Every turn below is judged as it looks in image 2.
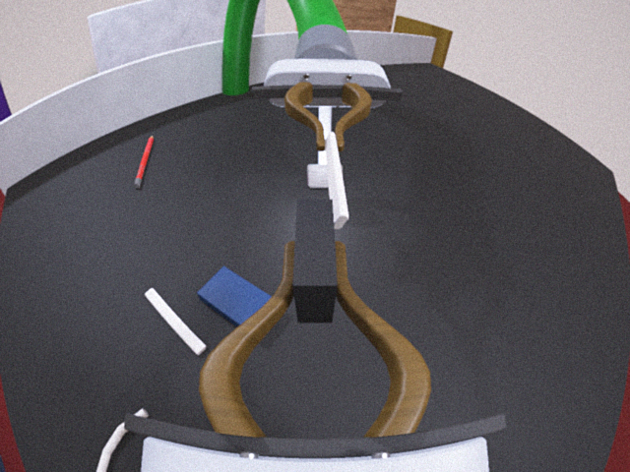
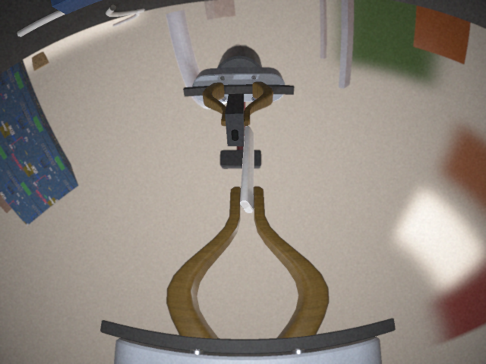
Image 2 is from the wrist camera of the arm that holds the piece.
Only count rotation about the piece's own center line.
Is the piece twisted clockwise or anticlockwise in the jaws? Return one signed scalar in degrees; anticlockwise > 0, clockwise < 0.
27

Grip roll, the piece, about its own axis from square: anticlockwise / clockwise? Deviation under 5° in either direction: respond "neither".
anticlockwise

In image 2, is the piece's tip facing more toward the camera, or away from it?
away
